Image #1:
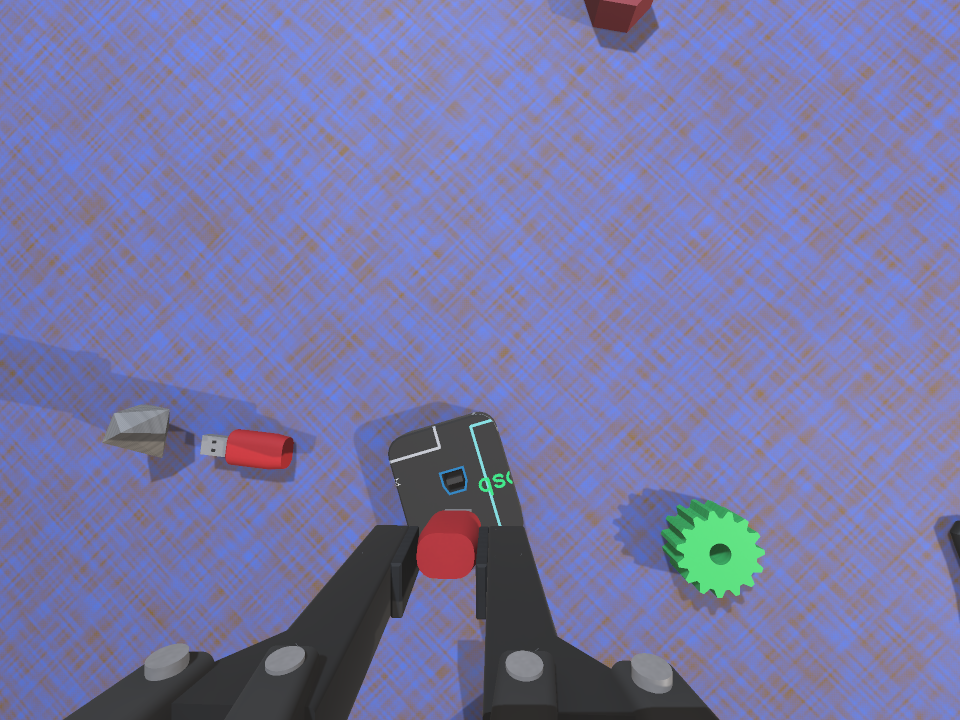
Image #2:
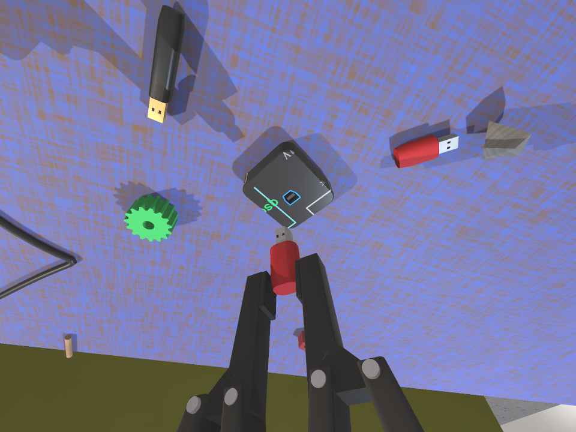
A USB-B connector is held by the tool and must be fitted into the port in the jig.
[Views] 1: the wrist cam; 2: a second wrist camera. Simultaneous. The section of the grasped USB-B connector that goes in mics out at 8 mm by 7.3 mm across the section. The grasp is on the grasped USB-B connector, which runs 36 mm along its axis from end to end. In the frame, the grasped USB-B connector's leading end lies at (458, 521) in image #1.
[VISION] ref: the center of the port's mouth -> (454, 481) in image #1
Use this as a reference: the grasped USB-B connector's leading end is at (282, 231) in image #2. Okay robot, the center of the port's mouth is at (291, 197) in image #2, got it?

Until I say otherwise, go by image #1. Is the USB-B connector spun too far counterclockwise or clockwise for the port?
Clockwise

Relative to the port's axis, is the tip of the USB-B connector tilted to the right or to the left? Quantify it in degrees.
Left, 1°

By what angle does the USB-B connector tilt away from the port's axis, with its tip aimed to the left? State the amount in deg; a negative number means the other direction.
1

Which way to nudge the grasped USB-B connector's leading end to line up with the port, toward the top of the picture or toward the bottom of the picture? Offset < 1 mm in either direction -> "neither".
Up

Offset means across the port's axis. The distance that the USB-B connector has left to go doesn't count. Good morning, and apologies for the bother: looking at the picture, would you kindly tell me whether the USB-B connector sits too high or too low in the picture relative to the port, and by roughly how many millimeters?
Too low, by 3.6 mm

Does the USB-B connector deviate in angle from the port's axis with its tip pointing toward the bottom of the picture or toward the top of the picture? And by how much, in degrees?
Down, 6°

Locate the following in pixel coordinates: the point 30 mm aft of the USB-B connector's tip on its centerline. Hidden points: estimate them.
(448, 548)

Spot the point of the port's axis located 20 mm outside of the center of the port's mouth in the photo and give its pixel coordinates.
(448, 494)

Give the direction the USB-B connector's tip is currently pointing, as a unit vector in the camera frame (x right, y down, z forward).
[0.04, 0.15, 0.99]

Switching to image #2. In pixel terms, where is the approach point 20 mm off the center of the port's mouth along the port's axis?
(292, 215)

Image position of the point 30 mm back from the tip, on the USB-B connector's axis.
(286, 278)

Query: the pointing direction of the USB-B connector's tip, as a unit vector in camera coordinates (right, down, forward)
[-0.06, -0.70, 0.71]

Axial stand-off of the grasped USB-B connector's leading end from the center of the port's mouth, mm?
35.8 mm

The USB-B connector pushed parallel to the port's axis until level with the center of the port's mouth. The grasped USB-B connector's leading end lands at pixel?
(281, 196)

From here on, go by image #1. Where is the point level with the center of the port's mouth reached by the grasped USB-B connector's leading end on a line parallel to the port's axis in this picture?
(467, 490)

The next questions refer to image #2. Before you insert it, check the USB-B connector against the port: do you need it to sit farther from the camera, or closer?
Farther
